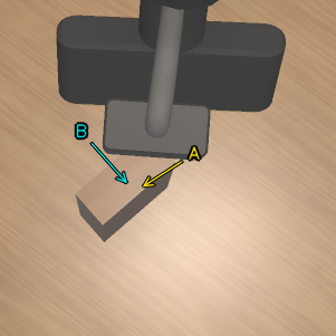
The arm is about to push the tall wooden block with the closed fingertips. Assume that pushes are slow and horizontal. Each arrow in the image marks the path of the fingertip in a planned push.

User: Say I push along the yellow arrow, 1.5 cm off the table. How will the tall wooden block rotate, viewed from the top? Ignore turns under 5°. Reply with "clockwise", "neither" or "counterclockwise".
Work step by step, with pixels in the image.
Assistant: The push goes from (181, 161) to (143, 185).
In the image, it goes mostly left.
The center of mass is at (124, 190). Projected to the push's height, it's at (124, 198).
The push's line passes through the center of mass.
Pushing left, through the center of mass, slides it with almost no turn.
Answer: neither
